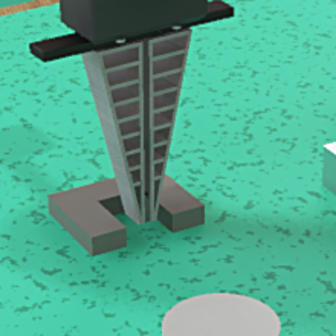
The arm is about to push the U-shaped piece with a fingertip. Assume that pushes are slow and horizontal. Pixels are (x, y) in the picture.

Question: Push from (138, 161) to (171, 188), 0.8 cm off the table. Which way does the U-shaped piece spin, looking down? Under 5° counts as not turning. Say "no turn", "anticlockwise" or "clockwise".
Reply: clockwise
